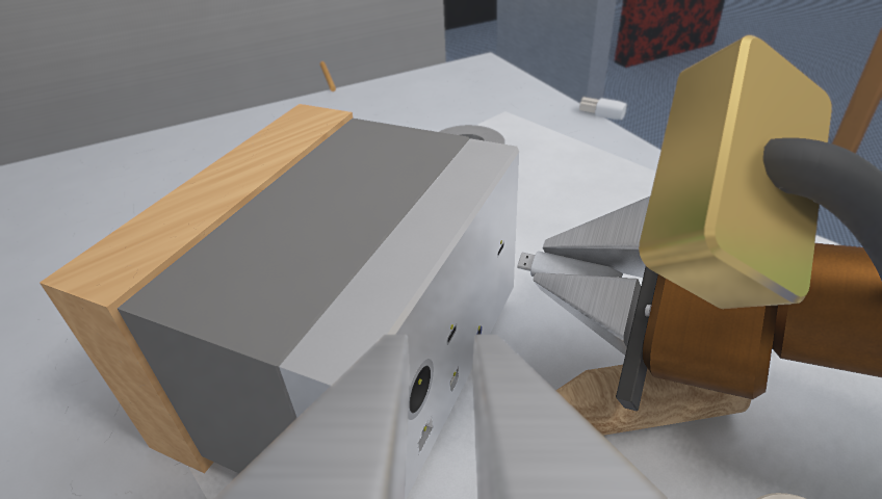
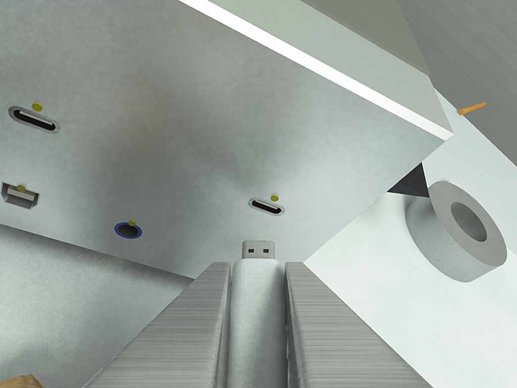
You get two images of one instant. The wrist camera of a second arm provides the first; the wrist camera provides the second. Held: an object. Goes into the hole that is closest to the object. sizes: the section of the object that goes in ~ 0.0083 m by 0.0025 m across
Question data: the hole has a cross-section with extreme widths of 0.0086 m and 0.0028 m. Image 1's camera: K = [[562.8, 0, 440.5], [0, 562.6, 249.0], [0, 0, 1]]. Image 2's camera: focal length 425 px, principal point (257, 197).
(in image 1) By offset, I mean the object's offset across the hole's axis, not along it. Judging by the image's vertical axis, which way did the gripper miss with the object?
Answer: Down

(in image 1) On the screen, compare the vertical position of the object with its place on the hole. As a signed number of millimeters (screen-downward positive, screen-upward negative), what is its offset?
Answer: +2.9 mm

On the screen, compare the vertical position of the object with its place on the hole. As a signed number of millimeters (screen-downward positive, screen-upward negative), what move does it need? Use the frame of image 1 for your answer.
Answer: -2.9 mm

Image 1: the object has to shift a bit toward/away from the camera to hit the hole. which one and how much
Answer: toward, 2.2 mm
